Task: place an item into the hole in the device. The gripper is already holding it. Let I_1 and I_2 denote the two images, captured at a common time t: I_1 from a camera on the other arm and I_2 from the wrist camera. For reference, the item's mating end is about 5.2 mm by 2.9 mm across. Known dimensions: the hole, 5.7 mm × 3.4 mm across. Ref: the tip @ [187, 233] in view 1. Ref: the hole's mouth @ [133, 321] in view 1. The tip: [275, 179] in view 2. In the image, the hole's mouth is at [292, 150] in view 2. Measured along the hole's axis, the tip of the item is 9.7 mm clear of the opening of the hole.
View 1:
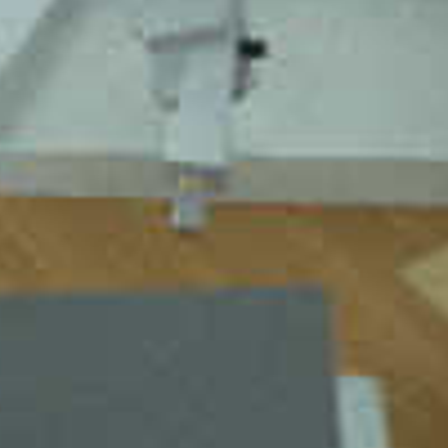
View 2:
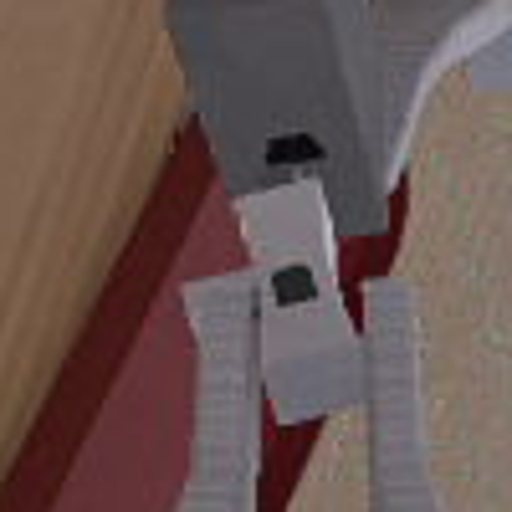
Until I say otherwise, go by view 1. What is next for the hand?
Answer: Tilt the item's tail end 9° to the left and 10° further from the camera, pivoting on its tip. Shift the item 5.5 mm to the left. Then guide it straight in.
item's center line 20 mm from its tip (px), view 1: [211, 56]
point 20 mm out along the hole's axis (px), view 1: [132, 148]
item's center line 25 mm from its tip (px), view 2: [312, 354]
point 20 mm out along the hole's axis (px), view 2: [289, 304]
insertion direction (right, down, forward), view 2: [0.01, -0.58, 0.82]
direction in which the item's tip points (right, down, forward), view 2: [-0.13, -0.40, 0.91]
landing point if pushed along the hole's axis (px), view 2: [278, 109]
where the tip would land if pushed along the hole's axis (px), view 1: [190, 320]
